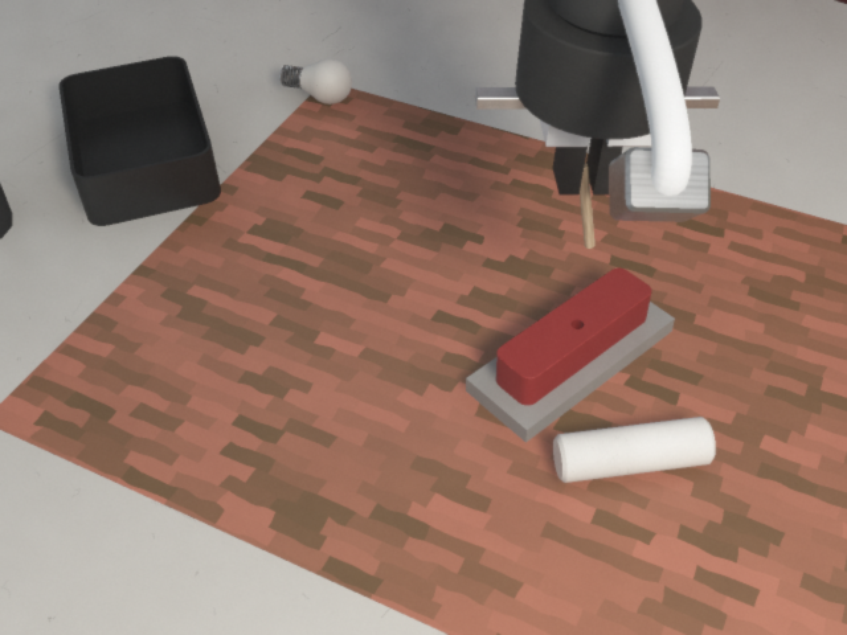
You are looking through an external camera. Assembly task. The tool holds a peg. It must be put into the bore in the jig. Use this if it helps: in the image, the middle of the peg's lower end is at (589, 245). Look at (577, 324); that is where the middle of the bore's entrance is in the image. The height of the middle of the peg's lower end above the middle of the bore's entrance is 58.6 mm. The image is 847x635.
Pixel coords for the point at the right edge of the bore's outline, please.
(584, 325)
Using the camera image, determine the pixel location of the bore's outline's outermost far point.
(577, 319)
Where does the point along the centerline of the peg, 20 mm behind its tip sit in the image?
(587, 216)
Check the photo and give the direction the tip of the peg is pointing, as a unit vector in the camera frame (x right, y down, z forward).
[0.17, 0.69, 0.70]
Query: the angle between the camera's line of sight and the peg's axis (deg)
47
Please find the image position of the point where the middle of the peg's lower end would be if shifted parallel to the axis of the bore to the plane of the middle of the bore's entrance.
(579, 322)
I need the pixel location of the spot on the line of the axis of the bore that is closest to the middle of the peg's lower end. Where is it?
(587, 247)
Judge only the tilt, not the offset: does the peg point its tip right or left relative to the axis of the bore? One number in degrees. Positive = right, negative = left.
9
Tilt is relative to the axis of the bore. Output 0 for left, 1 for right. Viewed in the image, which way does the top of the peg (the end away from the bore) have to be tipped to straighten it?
1
